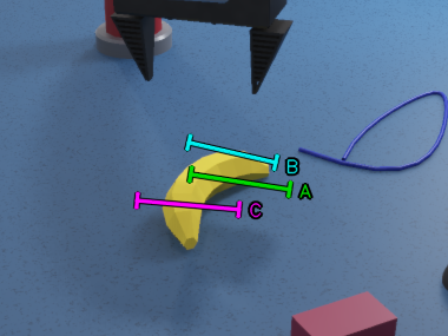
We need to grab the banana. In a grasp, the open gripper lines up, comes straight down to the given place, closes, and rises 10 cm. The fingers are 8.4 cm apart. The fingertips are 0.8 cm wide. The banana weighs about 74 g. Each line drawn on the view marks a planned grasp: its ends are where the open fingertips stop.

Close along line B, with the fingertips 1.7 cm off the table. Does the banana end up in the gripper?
No
